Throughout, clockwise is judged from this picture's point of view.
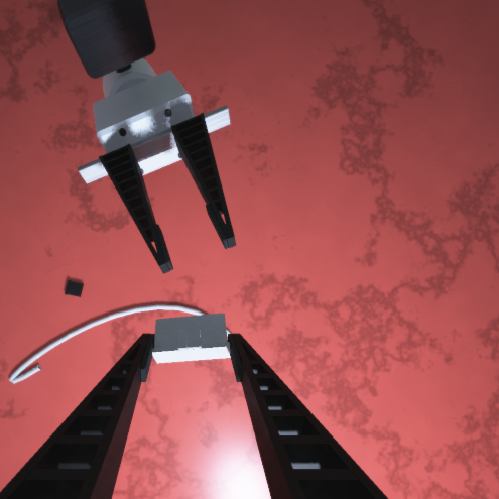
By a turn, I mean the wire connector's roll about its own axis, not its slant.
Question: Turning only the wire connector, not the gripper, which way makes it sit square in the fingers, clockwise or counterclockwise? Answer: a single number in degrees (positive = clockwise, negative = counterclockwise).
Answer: +9

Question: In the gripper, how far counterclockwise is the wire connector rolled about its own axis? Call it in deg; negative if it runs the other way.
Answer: +9
